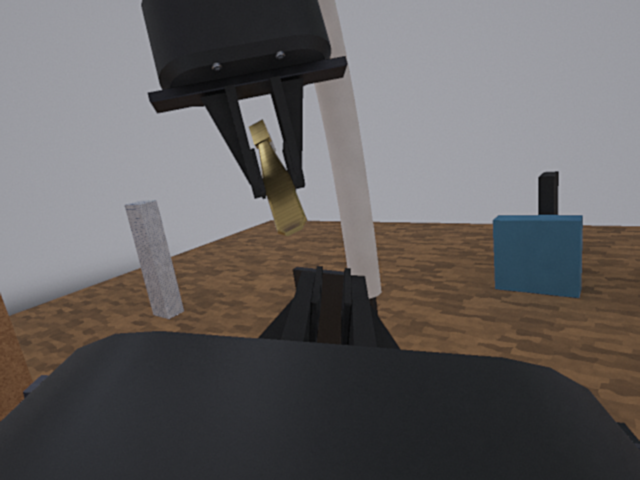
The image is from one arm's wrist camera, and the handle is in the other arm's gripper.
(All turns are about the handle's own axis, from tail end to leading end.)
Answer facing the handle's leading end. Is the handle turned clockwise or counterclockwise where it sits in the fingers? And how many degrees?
18° counterclockwise
